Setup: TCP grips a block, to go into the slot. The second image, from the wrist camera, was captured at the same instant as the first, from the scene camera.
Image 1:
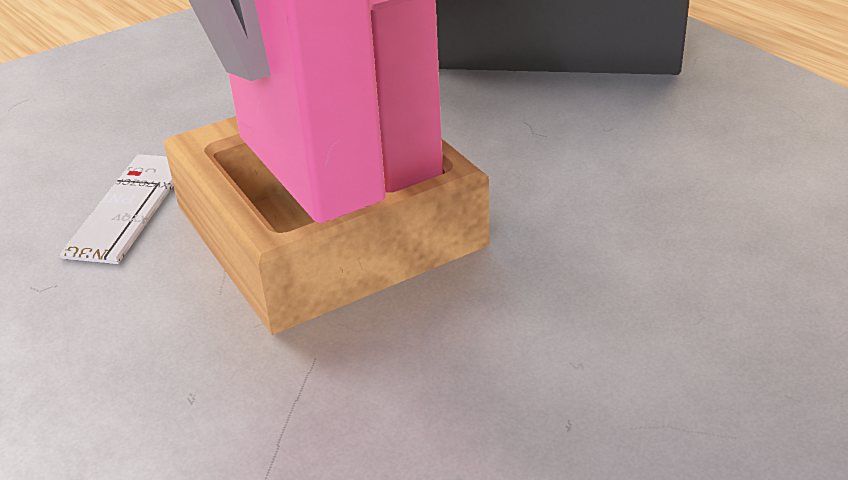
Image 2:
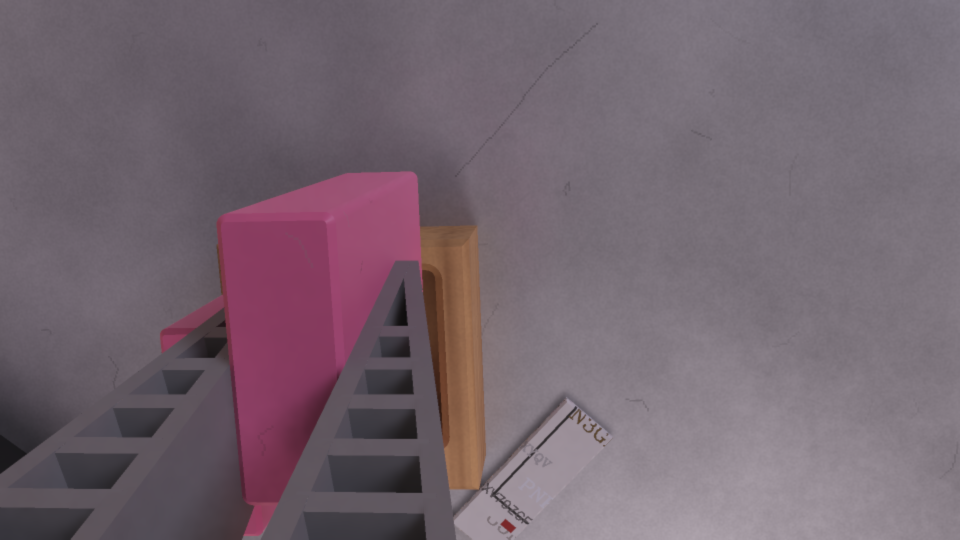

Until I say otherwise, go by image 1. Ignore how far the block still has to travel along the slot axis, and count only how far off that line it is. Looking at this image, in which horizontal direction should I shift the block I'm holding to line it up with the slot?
To the left.
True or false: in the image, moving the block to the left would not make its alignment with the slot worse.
True
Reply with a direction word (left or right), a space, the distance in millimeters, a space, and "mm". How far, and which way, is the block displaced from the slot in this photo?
right 8 mm
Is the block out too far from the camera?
No
